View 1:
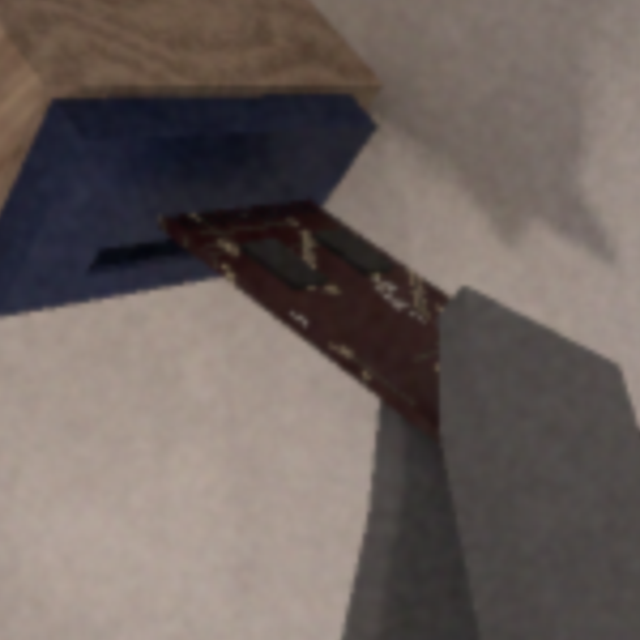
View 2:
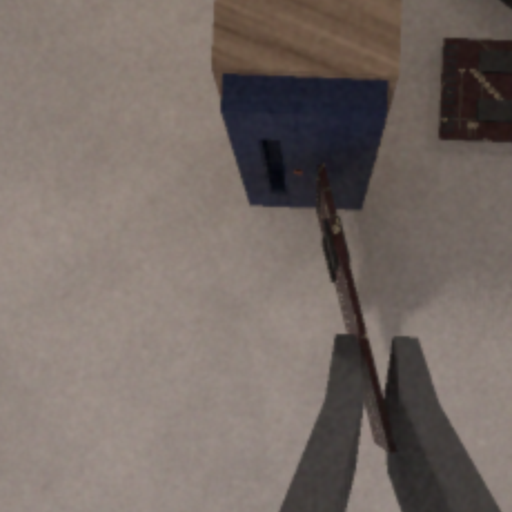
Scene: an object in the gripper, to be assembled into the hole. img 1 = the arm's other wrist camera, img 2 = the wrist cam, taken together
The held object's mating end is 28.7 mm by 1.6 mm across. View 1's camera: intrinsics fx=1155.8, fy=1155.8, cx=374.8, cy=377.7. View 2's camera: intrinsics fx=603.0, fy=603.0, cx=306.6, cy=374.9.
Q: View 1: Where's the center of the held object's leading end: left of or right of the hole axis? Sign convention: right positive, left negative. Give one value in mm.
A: 9.2

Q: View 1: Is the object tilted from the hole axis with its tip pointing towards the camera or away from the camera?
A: Away

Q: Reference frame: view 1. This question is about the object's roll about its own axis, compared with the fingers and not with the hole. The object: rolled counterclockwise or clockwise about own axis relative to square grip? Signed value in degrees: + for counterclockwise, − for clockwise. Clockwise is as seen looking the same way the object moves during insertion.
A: 0

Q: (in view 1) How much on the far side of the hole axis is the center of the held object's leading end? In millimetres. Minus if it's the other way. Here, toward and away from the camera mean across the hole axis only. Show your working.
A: View 1: tip at [238, 211], hole at [183, 249]
View 2: tip at [319, 188], hole at [275, 170]
Let g be the gap along the axis, d the offset away from view 1's camera, and s the offset to the right in view 1
s ≈ 9.2 mm
In view 1 it looks 0.3 mm out along the axis: 0.89 g + 0.46 d - 0.01 s = 0.3
In view 2 it looks 10.5 mm across the axis (right is positive): -0.57 d + 0.82 s = 10.5
Solving: g = 3.1 mm, d = -5.2 mm
=> -5.2

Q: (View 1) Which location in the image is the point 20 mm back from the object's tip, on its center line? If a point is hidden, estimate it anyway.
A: [339, 285]

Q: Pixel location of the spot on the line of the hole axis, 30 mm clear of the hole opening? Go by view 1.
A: [305, 409]

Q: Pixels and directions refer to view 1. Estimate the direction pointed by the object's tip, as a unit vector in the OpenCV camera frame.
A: [-0.71, -0.55, 0.44]

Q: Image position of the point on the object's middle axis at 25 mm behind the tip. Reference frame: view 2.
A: [345, 292]

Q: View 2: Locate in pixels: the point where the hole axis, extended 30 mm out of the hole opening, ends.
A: [269, 300]

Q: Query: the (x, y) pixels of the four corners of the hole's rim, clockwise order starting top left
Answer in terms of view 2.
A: [261, 140], [280, 141], [286, 193], [270, 193]

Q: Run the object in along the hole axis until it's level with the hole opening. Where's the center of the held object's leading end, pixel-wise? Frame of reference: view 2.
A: [320, 175]

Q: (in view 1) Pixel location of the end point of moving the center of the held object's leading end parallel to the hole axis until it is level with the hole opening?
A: [225, 195]

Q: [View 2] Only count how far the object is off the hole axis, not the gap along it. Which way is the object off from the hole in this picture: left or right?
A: right

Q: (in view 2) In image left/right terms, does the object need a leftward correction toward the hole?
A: Yes
